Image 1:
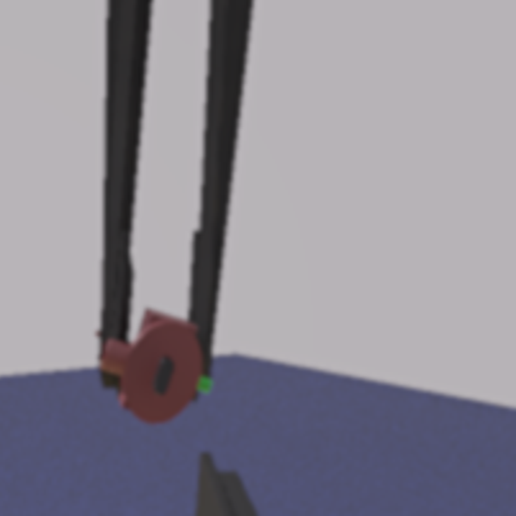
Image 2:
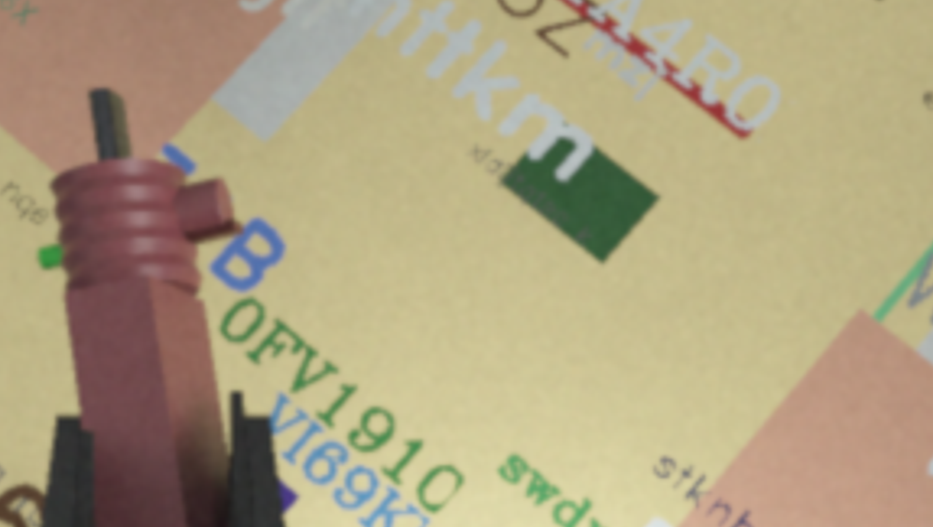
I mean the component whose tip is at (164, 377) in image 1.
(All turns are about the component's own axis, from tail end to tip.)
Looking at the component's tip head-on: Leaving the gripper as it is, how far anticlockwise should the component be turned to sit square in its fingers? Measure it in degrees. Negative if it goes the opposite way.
+18
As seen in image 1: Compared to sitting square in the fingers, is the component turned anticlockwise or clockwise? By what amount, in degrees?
clockwise, 18°
